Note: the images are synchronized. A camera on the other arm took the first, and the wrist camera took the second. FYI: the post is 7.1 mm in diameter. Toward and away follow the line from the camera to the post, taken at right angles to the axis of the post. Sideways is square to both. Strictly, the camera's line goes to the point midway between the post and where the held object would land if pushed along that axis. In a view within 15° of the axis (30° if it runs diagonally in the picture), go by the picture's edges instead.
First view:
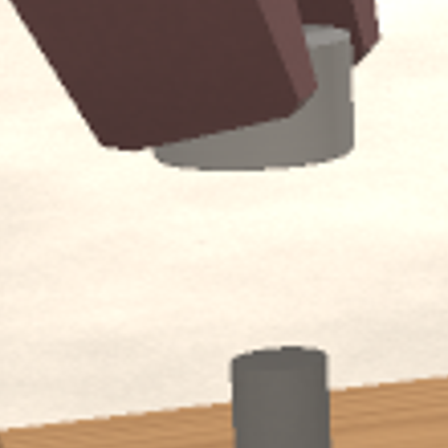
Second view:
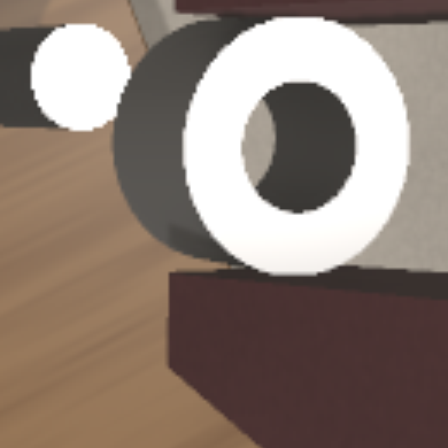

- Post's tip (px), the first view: (279, 358)
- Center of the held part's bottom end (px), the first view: (255, 153)
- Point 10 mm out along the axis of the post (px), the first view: (273, 239)
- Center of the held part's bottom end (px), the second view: (220, 139)
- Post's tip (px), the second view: (81, 76)
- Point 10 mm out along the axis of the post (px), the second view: (146, 75)
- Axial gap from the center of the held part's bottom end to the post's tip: 16.2 mm
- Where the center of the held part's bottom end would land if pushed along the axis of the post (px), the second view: (109, 134)
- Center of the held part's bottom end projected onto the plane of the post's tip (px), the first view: (263, 346)
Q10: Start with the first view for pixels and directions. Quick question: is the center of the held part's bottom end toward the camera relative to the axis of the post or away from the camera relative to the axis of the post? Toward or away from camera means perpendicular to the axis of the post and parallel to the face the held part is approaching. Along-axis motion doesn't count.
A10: Away
